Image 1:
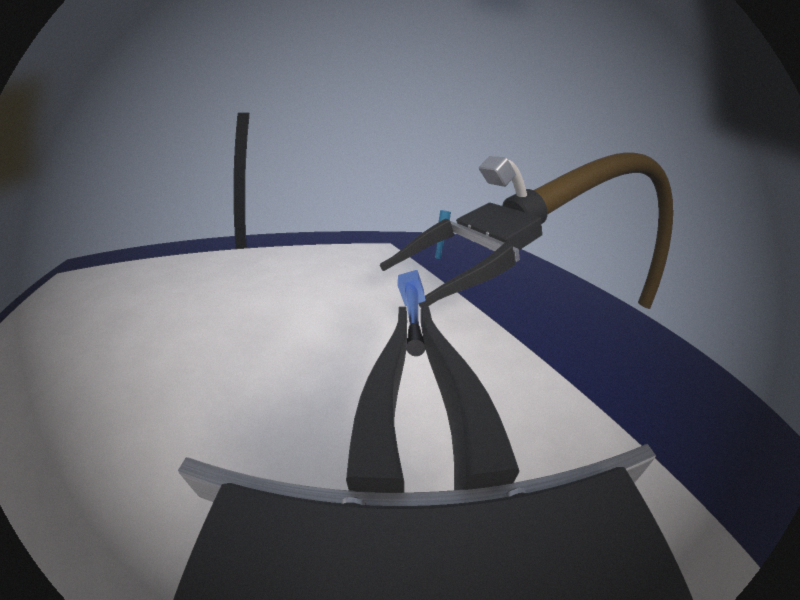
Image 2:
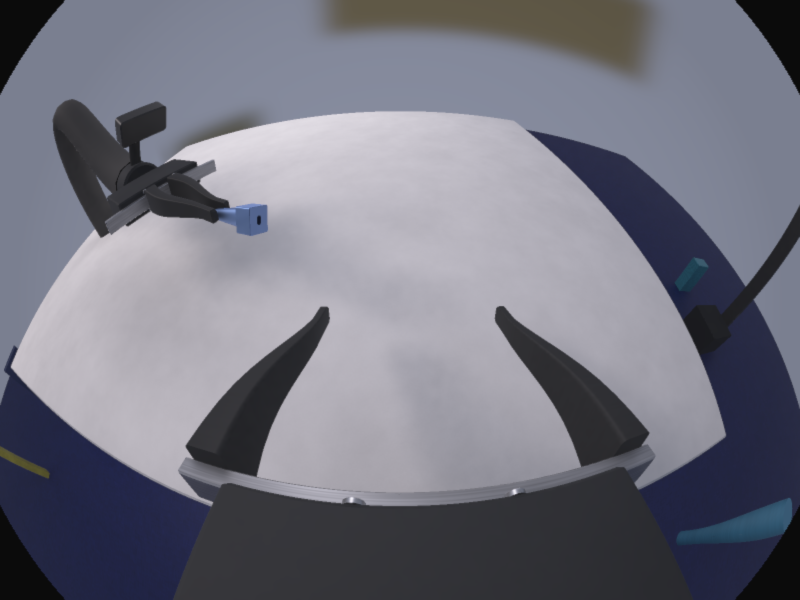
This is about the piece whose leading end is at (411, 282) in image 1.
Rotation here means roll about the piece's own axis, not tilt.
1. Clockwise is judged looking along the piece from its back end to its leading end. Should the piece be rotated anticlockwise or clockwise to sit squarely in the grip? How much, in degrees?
18° clockwise

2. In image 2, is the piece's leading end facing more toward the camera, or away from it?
toward

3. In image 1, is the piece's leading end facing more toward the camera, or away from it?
away

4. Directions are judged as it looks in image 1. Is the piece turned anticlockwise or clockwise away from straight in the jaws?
anticlockwise

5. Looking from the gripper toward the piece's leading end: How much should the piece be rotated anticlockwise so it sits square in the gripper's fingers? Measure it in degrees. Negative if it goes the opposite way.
-18
